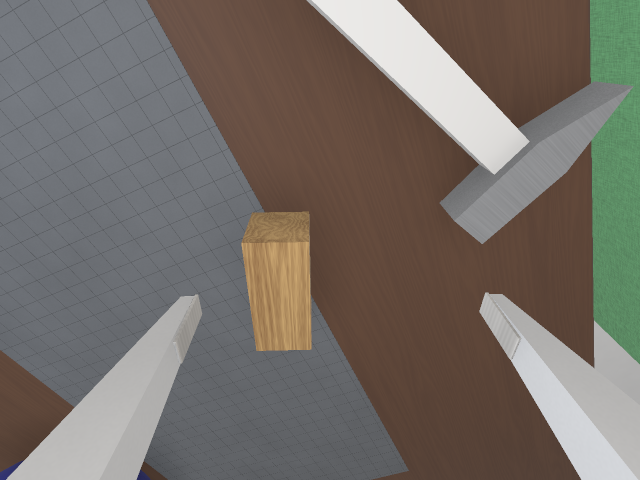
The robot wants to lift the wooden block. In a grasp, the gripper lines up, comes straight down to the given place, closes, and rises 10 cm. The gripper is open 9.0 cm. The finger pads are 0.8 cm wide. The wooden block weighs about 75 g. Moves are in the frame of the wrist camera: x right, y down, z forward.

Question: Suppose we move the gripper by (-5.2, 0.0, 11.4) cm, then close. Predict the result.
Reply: It's held firmly, and lifts cleanly.

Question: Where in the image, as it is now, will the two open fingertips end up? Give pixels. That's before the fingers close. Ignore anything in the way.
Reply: (182, 271) and (320, 270)

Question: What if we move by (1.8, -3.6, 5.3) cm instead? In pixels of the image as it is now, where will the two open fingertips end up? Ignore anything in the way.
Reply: (278, 206) and (466, 206)

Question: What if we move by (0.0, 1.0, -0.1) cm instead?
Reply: (199, 335) and (482, 332)

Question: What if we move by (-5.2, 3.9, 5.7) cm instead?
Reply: (135, 362) and (321, 359)

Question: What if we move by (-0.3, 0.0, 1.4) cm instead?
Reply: (207, 296) and (455, 294)
